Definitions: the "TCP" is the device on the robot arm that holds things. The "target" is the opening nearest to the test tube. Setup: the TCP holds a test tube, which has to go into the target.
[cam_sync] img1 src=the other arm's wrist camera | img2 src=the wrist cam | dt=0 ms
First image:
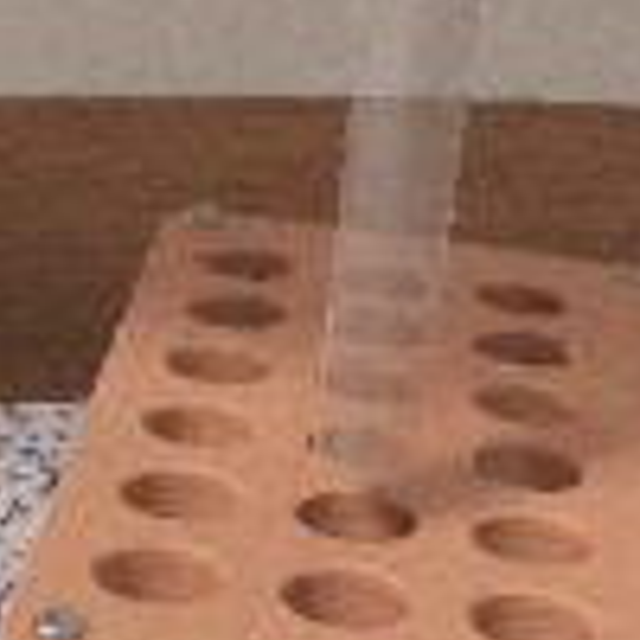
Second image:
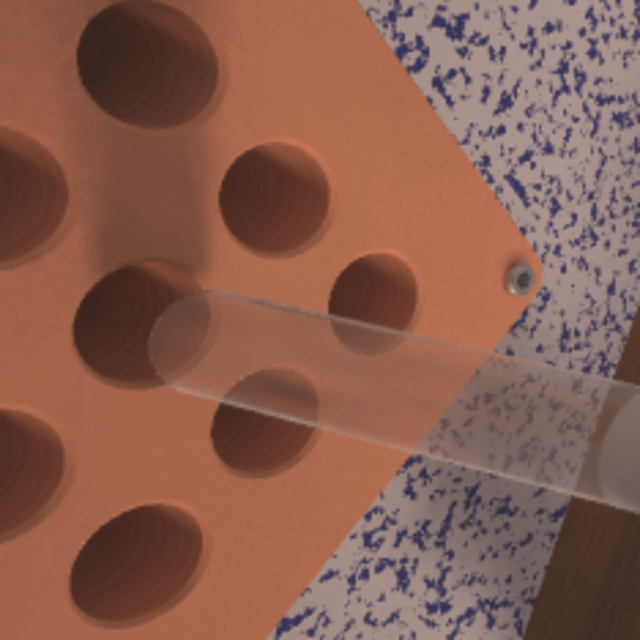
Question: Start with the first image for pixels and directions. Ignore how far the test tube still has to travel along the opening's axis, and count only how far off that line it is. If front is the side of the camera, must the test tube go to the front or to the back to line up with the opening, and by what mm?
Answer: To the back, 1 mm.
